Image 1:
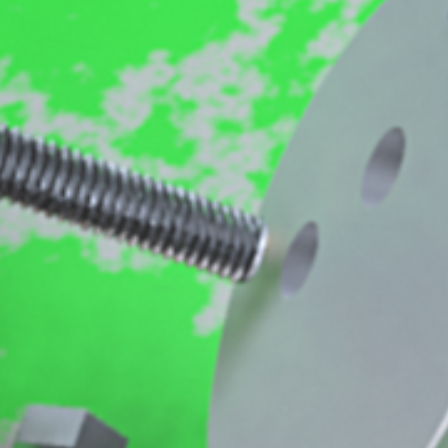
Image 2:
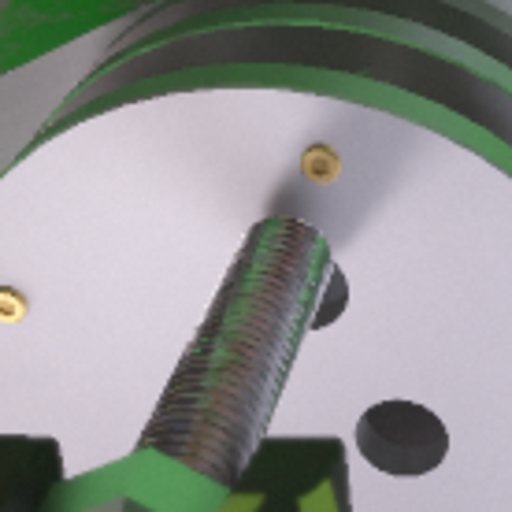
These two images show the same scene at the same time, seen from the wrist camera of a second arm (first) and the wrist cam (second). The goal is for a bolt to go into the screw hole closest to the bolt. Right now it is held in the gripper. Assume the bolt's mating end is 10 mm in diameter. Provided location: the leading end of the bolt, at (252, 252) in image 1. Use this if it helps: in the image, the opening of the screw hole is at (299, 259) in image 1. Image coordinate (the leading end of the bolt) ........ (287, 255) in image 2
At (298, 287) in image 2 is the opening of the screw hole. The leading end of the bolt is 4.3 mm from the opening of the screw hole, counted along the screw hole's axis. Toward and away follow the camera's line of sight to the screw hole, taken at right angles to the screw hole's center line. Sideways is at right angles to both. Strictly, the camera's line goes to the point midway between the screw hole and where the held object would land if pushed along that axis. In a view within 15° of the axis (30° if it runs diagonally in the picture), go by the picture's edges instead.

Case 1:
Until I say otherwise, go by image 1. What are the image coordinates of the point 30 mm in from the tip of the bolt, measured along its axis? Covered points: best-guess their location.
(40, 176)
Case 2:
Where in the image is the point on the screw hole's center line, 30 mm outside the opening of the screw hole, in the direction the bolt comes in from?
(86, 182)
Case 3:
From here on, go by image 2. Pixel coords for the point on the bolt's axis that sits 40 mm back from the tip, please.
(186, 475)
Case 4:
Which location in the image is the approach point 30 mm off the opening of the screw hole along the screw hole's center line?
(232, 441)
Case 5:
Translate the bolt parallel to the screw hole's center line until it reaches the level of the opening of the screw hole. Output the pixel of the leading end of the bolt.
(295, 236)
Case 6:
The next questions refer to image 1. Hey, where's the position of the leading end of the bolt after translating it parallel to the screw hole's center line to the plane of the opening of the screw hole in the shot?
(281, 262)
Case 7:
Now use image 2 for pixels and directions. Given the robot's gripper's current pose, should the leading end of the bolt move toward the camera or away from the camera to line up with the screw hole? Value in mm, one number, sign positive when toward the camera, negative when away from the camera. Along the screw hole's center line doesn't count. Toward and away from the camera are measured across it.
-5.8
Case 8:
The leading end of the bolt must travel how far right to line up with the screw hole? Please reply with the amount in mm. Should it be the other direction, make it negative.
2.5
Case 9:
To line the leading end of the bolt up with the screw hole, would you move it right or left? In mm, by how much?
right, 2.5 mm
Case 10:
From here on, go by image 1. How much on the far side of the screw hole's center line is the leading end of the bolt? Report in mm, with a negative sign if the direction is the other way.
6.2
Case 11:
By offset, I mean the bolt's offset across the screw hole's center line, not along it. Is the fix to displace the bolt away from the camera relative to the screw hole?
No
